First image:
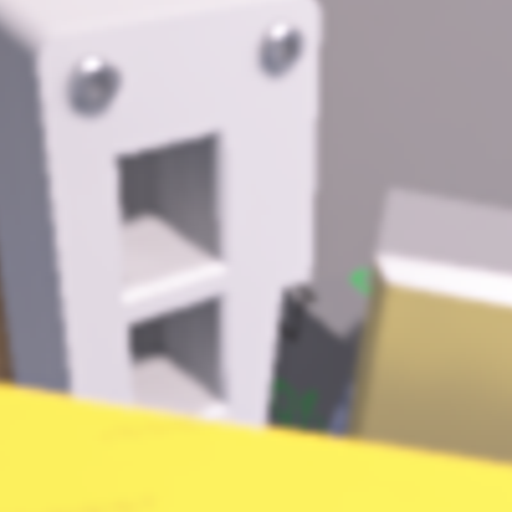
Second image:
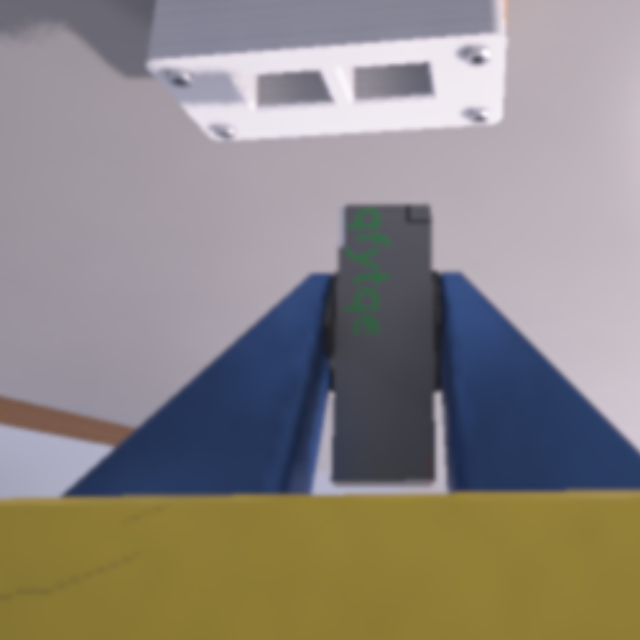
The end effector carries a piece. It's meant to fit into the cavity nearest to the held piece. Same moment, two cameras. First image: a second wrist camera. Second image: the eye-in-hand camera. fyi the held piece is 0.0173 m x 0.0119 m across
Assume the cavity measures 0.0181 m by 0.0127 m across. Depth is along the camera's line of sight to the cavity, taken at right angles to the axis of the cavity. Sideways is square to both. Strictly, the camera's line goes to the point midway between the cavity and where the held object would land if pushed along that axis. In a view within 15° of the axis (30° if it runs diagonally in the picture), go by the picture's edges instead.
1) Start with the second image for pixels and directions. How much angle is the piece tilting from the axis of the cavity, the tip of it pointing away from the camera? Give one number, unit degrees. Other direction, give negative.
0.0
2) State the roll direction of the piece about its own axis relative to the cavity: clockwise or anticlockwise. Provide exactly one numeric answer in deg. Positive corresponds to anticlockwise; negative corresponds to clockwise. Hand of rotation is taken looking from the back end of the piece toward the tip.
-6.3
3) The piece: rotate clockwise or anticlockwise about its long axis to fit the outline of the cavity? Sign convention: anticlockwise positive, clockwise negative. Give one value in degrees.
6.3
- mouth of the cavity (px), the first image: x=174, y=216
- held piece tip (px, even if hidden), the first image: x=316, y=343
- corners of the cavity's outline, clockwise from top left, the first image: x=118, y=160, x=220, y=135, x=222, y=266, x=128, y=296
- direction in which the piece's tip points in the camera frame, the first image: [-0.66, -0.48, 0.57]
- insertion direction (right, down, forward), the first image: [-0.66, -0.48, 0.57]
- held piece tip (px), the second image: x=387, y=213
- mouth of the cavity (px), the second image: x=388, y=84
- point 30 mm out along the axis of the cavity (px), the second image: x=387, y=215
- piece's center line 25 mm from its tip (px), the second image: x=386, y=339
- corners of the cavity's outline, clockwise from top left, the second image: x=340, y=70, x=427, y=63, x=433, y=97, x=353, y=102
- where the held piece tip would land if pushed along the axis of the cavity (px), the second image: x=387, y=84
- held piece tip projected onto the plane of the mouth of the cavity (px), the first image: x=173, y=217
